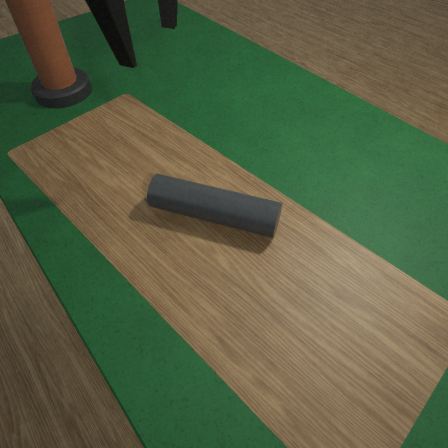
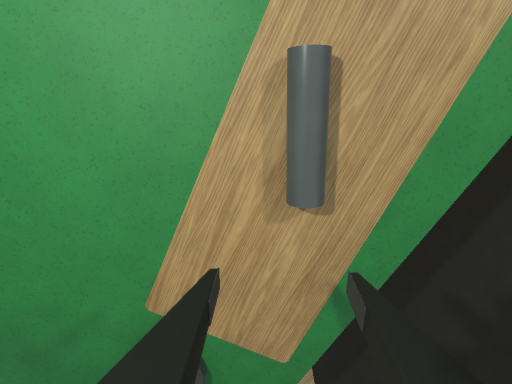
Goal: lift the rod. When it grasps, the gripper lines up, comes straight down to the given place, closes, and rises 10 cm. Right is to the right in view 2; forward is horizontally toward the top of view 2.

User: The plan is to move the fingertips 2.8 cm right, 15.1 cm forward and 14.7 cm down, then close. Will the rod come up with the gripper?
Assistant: No.

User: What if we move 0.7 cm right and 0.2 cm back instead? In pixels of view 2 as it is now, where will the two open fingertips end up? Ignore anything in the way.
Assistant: (232, 281) and (359, 284)
